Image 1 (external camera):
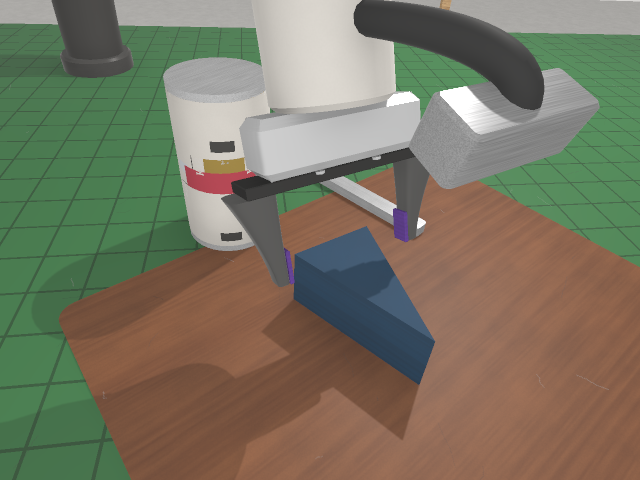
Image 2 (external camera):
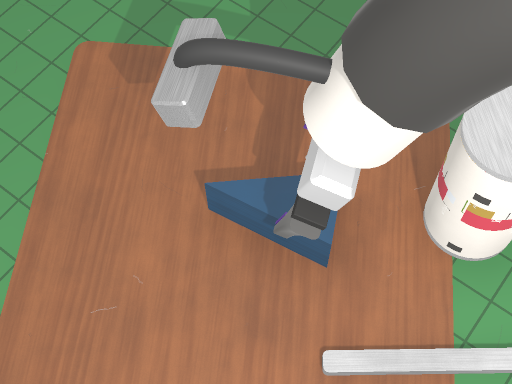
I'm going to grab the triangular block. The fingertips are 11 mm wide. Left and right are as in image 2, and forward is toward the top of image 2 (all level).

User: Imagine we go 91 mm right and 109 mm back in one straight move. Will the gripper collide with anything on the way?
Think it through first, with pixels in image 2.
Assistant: Path of the gripper's tip: (297, 176) to (449, 331)
Height above the table: 55 mm to 55 mm
After 85 mm, the body of the gripper hits the can at (461, 162).
Answer: Yes
